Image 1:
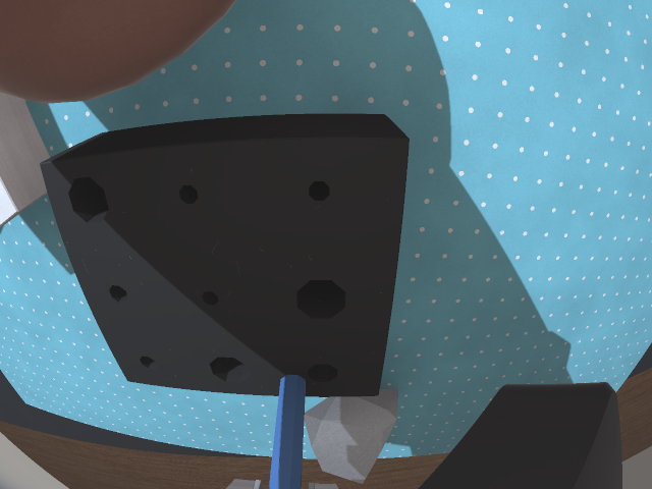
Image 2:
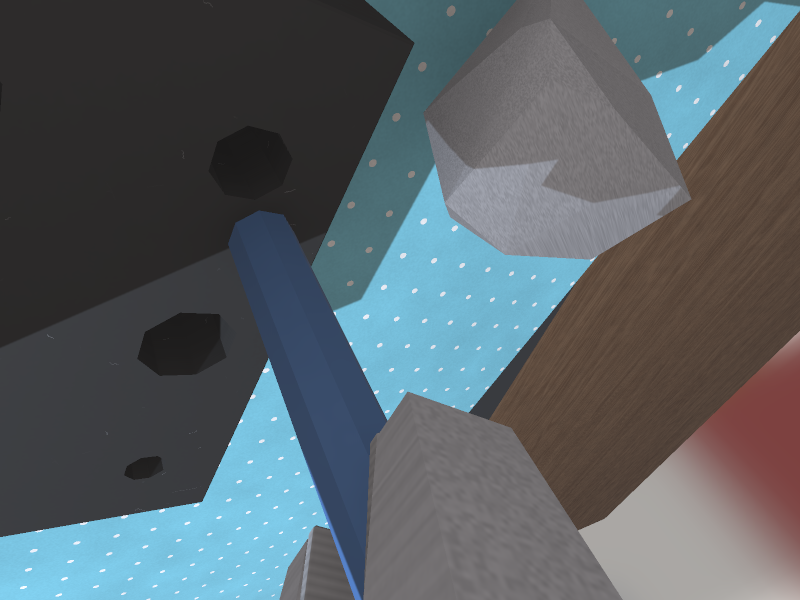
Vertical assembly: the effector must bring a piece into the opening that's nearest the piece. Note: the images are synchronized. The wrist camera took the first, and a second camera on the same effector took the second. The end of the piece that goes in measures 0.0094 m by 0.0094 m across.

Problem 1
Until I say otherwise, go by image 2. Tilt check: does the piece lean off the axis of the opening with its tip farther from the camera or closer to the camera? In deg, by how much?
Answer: farther, 1 degree
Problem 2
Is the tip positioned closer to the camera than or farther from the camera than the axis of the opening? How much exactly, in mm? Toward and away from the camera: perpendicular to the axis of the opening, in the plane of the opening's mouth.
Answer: farther, 11.9 mm
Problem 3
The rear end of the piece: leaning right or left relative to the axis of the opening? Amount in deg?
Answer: left, 1 degree
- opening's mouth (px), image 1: [322, 373]
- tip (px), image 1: [293, 381]
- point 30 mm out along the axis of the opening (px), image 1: [321, 442]
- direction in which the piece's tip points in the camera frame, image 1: [0.00, -0.47, 0.88]
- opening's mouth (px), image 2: [251, 164]
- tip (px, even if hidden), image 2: [260, 235]
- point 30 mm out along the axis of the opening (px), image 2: [327, 311]
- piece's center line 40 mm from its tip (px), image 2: [352, 451]
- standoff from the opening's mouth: 0.3 mm
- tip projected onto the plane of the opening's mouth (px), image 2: [260, 234]
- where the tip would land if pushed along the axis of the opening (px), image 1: [293, 380]
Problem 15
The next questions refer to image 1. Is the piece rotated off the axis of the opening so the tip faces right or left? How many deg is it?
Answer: 0 degrees
